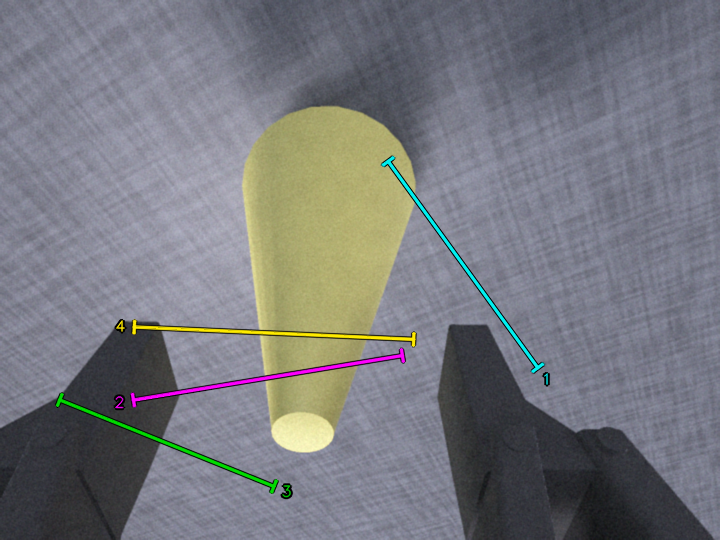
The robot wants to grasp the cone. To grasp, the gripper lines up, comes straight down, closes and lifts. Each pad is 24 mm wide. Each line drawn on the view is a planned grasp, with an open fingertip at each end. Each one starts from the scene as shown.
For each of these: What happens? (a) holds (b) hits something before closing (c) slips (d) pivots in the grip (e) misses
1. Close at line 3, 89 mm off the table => e
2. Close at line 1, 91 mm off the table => e
